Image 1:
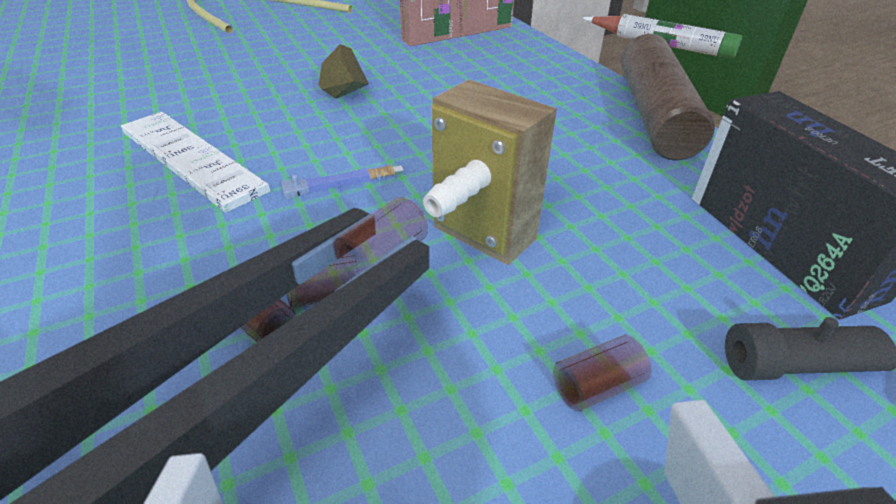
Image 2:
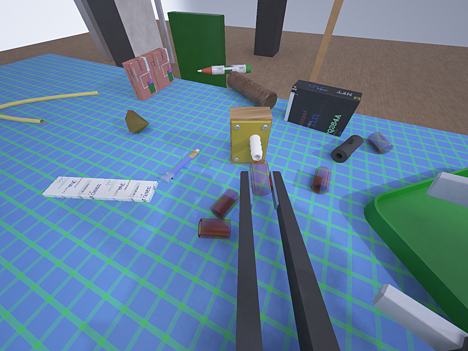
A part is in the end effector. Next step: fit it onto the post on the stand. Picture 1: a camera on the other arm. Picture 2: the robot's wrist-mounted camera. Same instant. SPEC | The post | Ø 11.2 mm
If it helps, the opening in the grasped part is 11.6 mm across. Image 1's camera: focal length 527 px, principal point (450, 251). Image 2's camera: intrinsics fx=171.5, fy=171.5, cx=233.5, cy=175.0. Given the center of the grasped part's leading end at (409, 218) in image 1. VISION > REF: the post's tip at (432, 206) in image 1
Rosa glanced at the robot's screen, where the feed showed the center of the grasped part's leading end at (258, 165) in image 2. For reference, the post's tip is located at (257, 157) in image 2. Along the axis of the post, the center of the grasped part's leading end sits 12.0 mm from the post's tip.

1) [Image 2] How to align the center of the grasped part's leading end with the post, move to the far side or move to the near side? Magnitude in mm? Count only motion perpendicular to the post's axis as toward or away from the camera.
1.6 mm to the far side
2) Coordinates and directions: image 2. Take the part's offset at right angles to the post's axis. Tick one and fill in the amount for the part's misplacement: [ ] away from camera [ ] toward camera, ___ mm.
Toward camera, 1.6 mm
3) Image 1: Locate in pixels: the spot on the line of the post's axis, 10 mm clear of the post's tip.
(413, 219)
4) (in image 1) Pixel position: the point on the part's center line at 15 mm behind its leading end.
(378, 241)
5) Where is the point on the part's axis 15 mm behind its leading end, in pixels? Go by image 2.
(260, 178)
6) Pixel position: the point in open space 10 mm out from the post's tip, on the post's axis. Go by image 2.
(258, 165)
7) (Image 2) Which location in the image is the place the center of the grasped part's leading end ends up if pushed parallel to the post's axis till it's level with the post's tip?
(257, 156)
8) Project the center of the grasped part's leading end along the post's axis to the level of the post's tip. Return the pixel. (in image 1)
(432, 202)
